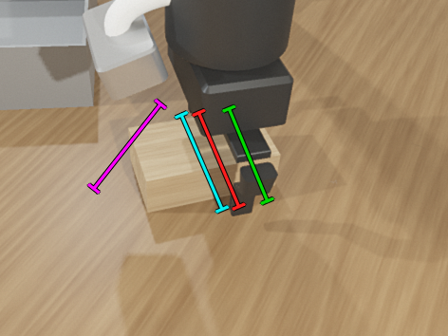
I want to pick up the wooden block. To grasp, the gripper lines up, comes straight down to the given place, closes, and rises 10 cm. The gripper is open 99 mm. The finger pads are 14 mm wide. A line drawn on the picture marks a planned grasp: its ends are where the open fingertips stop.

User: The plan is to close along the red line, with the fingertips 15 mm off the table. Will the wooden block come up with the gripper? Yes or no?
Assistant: Yes
